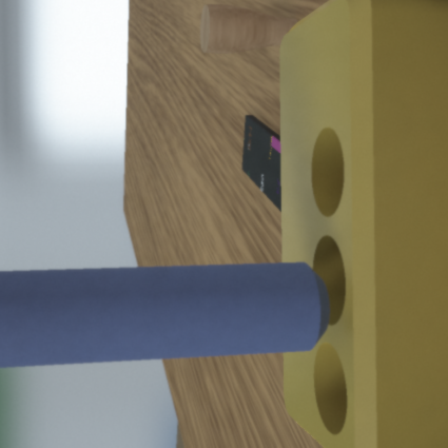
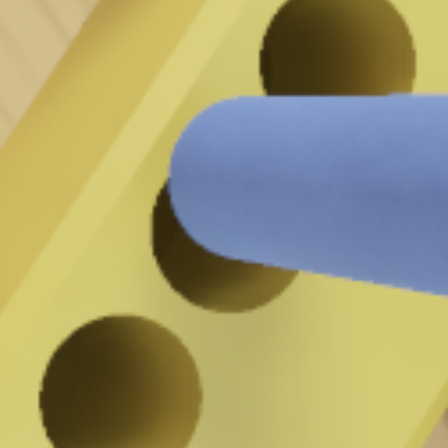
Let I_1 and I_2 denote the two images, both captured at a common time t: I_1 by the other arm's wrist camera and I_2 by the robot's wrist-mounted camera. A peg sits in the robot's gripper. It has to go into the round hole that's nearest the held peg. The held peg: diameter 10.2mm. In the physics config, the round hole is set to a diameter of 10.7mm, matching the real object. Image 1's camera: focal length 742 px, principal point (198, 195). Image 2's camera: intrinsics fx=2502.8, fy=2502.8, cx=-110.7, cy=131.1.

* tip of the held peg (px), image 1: (319, 305)
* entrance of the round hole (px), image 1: (328, 280)
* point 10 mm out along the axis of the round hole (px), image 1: (247, 283)
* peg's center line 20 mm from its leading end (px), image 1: (147, 312)
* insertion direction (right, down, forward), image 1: [0.98, -0.01, 0.20]
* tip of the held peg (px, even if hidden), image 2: (236, 177)
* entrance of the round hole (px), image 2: (230, 229)
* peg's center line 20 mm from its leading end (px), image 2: (358, 187)
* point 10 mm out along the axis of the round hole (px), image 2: (286, 237)
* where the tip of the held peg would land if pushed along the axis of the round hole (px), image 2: (226, 176)
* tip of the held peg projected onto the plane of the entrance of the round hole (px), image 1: (335, 304)
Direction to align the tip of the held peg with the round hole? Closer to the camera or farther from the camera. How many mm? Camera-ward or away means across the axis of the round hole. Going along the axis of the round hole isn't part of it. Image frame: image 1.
2 mm farther
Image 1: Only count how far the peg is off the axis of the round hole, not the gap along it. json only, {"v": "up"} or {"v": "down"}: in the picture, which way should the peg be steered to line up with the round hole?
{"v": "up"}
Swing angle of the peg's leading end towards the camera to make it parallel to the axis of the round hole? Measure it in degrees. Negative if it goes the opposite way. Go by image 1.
-0.1
